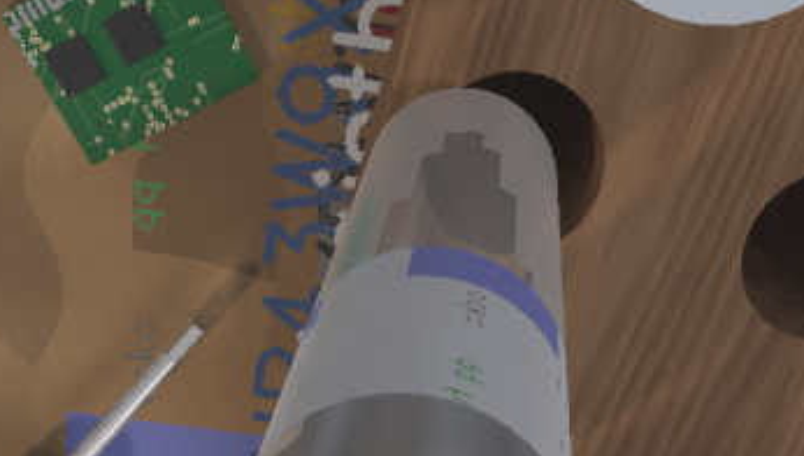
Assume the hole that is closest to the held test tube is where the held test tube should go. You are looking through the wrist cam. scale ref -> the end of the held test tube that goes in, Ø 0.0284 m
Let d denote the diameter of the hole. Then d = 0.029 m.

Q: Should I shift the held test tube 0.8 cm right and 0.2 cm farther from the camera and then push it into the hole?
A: Not yet. Tilt the held test tube's rear end 3° right, pivoting on its leading end. Then make that move, and push it straight in.

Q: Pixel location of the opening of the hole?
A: (513, 166)

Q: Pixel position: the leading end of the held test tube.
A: (461, 183)

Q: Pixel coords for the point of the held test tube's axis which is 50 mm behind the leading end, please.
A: (442, 307)

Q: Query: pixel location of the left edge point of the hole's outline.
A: (422, 178)

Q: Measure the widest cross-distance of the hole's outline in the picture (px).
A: 187 px

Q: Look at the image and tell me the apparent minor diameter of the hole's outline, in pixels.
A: 179 px

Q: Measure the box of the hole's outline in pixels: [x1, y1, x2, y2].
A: [422, 71, 605, 254]

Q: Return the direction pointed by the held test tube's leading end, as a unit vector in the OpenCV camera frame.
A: [0.09, -0.52, 0.85]

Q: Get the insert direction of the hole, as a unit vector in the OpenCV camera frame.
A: [0.03, -0.52, 0.85]

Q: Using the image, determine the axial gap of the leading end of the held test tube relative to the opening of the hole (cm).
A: 1.3 cm

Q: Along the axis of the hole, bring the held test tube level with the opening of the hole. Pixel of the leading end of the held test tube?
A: (460, 159)
